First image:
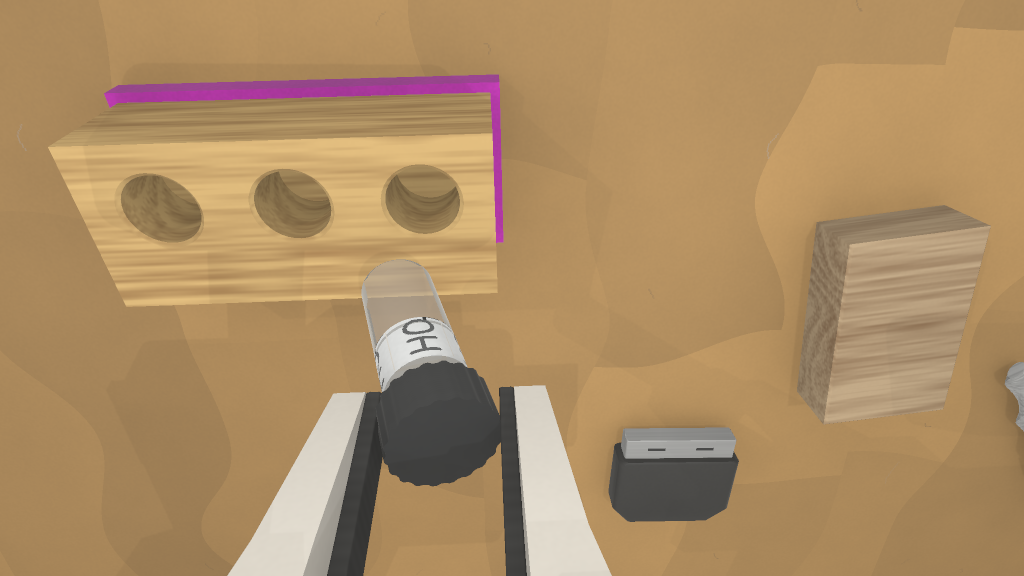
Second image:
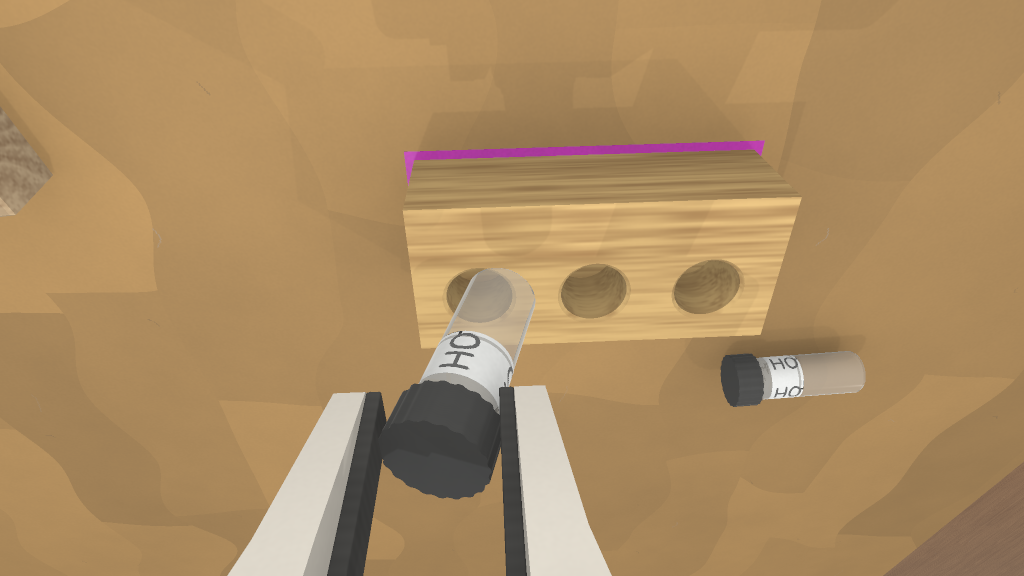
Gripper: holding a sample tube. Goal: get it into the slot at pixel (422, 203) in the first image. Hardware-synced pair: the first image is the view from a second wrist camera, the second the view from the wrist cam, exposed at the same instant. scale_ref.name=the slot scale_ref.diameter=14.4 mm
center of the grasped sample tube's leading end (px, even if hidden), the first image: (396, 287)
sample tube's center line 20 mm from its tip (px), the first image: (417, 354)
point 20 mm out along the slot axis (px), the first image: (413, 258)
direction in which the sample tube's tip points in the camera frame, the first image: [-0.31, -0.53, 0.78]
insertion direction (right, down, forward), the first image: [-0.04, -0.58, 0.81]
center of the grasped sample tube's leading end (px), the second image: (502, 293)
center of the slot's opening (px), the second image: (479, 298)
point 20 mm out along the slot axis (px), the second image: (479, 361)
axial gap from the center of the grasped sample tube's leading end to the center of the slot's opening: 1.3 cm
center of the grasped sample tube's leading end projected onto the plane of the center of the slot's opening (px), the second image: (500, 257)
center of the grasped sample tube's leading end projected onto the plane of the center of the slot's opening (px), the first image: (404, 250)

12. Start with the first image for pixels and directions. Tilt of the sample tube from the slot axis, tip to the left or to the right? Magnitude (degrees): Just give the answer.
left, 15°

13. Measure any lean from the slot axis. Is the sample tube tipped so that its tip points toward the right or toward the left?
Its tip points toward the left.

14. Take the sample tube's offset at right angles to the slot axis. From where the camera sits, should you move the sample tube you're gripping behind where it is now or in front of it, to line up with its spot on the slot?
In front

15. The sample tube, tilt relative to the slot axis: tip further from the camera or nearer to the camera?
further

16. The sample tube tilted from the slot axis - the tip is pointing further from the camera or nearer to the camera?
further
